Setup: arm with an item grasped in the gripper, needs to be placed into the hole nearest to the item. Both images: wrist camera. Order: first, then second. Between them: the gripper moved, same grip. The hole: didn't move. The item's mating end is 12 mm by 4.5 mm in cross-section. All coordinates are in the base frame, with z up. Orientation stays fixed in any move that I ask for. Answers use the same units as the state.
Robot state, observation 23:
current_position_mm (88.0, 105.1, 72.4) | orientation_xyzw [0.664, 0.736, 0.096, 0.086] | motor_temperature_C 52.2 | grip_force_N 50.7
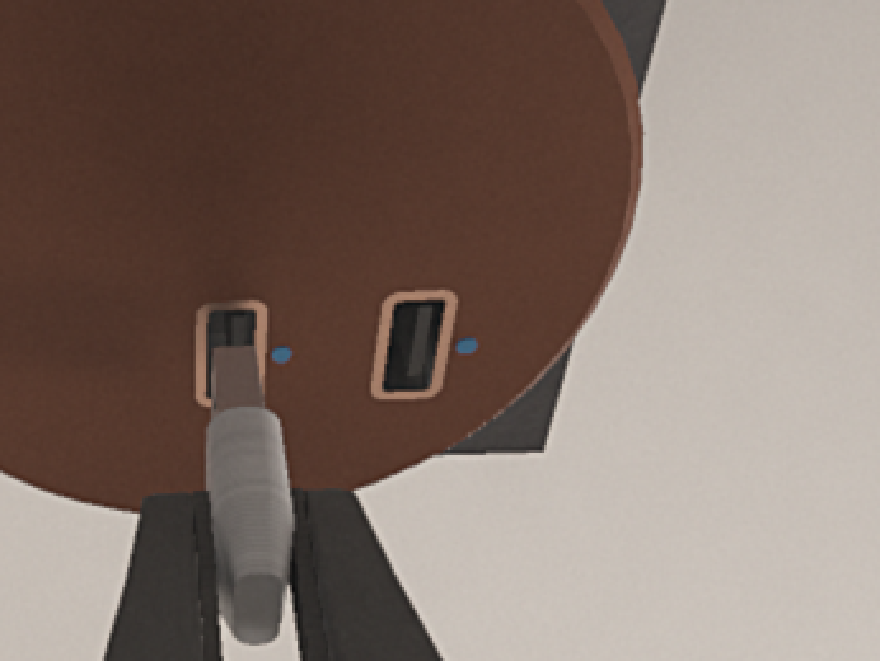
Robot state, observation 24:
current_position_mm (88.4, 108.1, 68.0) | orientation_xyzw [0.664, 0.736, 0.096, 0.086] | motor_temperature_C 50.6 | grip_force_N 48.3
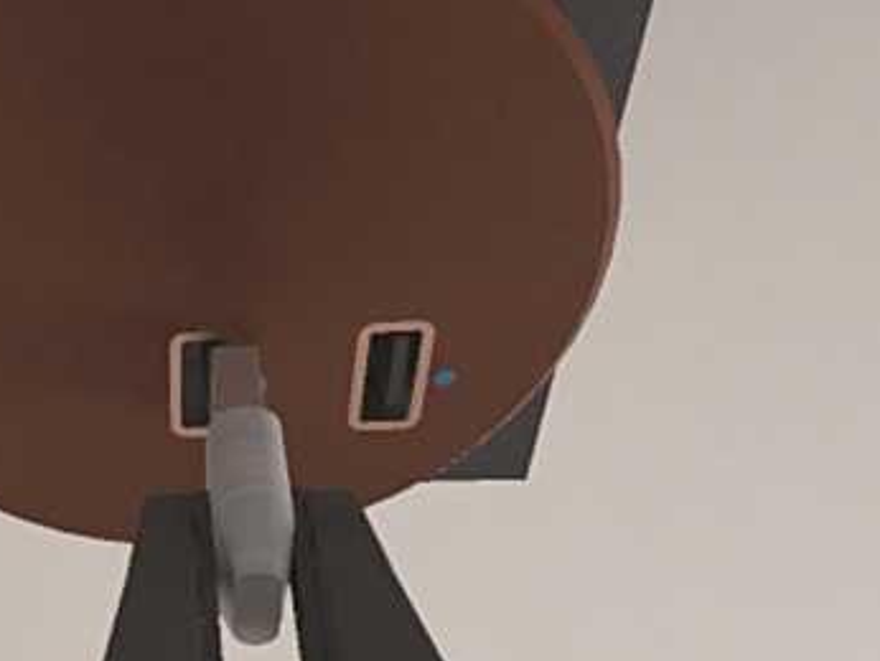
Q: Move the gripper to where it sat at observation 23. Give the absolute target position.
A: (88.0, 105.1, 72.4)

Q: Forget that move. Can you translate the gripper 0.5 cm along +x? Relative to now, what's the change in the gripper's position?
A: (5.0, 0.0, 0.0)
